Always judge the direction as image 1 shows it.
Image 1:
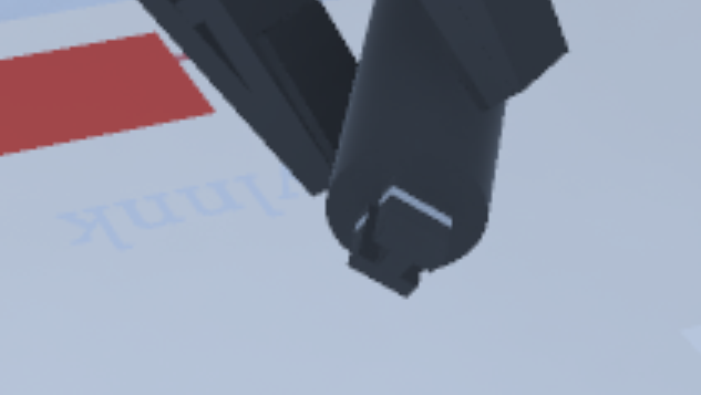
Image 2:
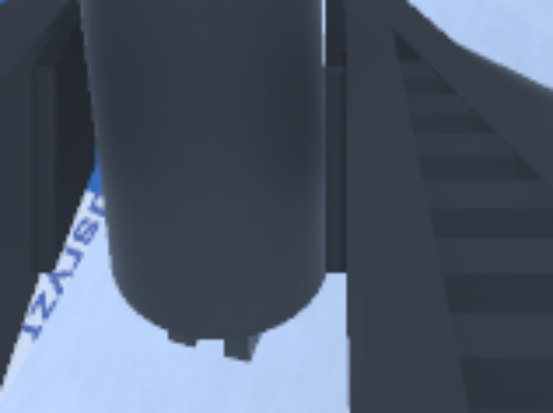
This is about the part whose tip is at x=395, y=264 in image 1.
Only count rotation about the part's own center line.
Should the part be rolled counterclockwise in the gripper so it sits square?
no
